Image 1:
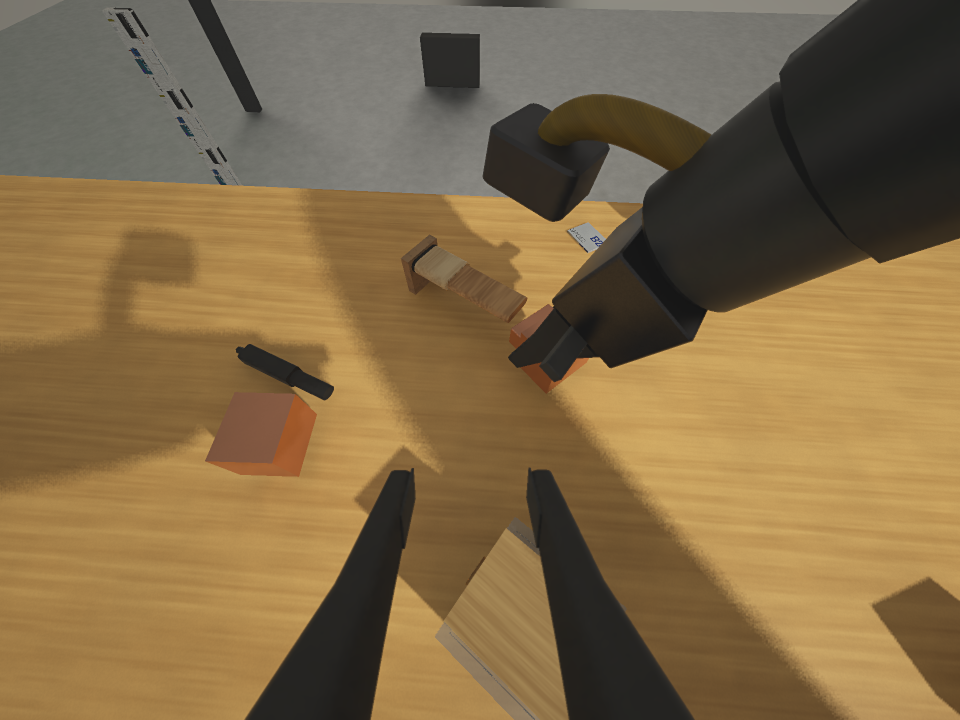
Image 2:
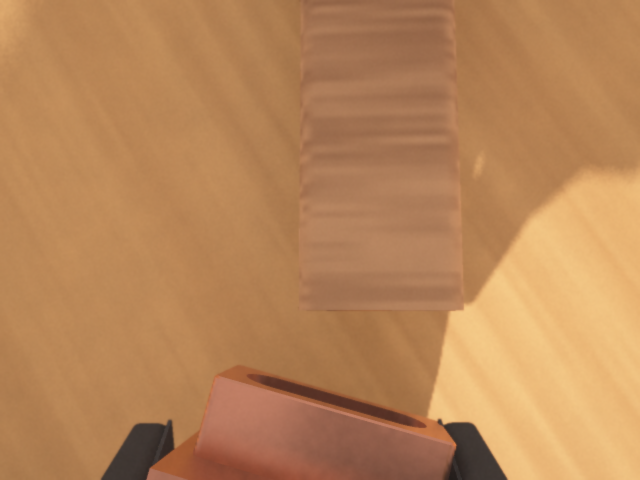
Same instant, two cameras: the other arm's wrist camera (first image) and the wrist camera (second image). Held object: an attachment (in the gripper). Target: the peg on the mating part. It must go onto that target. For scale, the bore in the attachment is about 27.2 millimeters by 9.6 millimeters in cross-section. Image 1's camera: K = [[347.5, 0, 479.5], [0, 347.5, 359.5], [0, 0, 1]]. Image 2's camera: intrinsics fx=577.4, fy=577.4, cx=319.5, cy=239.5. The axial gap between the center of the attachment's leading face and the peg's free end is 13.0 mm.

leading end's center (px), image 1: (528, 322)
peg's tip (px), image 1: (517, 310)
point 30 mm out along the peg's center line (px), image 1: (555, 331)
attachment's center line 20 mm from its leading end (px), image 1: (549, 342)
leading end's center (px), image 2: (335, 399)
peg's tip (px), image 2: (380, 310)
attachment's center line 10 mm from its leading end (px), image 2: (317, 468)
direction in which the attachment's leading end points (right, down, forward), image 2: [0.26, -0.96, 0.10]
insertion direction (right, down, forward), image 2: [0.00, -0.99, 0.13]
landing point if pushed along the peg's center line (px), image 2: (335, 310)
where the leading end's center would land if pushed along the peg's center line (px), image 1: (512, 313)
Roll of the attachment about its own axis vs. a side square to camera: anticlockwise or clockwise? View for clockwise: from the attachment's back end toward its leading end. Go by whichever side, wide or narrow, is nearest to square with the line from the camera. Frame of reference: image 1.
clockwise
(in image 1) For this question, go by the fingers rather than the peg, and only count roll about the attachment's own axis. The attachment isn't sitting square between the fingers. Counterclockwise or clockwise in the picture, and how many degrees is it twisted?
Counterclockwise, 5°
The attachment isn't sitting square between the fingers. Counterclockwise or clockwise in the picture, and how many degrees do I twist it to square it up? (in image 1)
Clockwise, 5°
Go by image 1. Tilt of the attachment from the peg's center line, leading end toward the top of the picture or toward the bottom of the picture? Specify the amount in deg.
12 degrees up
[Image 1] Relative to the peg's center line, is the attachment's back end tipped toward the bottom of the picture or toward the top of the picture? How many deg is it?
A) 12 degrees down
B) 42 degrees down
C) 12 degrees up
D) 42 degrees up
A
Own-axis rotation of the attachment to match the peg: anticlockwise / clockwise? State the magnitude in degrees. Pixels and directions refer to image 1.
1 degree anticlockwise
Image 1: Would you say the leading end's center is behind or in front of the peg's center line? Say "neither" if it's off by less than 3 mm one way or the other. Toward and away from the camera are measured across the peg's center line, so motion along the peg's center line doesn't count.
in front
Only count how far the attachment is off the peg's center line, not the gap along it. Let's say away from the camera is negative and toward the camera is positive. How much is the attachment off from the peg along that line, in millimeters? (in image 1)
+6.3 mm
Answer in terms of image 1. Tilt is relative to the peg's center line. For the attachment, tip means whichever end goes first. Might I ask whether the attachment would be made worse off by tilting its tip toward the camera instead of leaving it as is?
No
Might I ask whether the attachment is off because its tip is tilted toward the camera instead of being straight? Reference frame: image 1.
No
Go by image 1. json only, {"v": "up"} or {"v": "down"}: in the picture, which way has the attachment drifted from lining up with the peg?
{"v": "down"}
